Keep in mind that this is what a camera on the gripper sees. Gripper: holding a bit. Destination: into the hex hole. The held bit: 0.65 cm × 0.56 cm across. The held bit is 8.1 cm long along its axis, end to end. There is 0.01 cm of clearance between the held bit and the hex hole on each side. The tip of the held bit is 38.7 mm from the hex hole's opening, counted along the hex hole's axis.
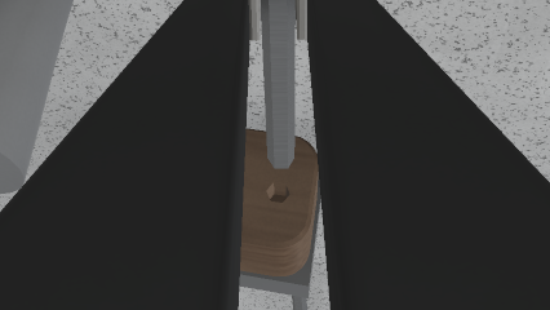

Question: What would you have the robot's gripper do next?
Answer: Turn the bit 9.8° clockwise, as seen from its tail end. Shift the bit 0.10 cm left and 1.00 cm away from the camera. Then slide it straight in.
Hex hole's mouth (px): [278, 192]
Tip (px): [281, 158]
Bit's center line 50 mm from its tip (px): [278, 34]
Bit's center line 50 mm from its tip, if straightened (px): [278, 34]
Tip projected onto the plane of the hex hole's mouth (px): [282, 226]
